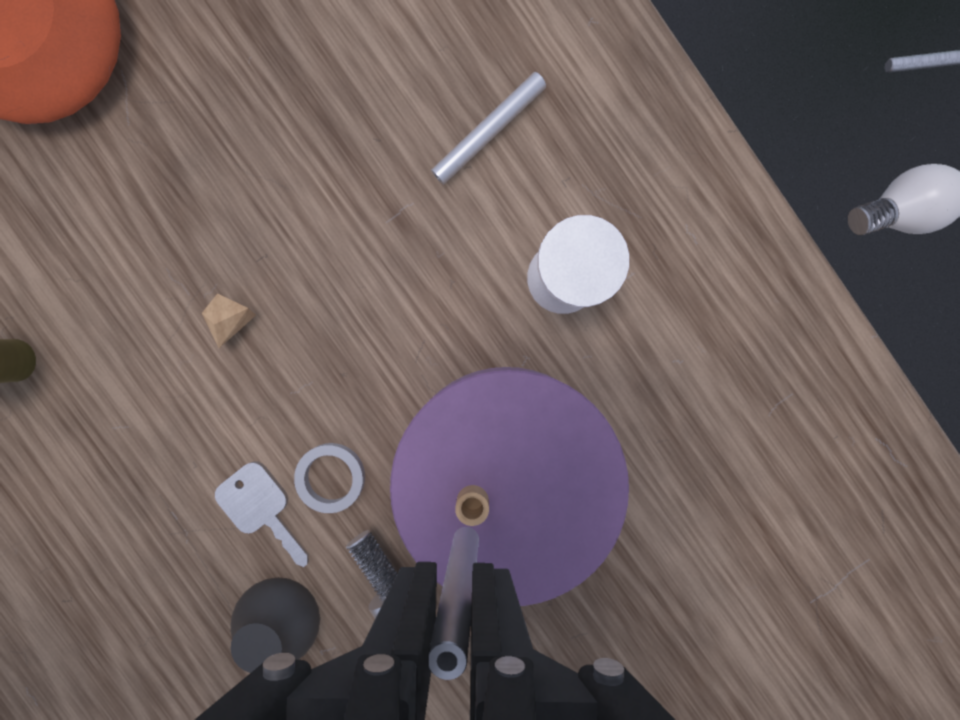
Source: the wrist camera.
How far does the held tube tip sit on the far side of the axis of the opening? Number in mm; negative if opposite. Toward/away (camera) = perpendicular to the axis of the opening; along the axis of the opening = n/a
-0.5
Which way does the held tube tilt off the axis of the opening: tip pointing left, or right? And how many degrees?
1° right
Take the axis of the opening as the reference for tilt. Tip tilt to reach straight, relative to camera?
2° away from the camera.
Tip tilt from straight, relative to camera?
2° toward the camera.
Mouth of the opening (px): (472, 509)
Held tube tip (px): (466, 539)
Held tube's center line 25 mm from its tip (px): (460, 578)
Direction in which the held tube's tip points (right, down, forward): [0.04, -0.06, 1.00]
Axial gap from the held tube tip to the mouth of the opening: 30.9 mm
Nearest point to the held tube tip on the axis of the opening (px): (469, 541)
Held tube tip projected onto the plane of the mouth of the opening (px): (469, 507)
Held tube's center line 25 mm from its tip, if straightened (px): (462, 575)
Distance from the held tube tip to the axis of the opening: 1.3 mm
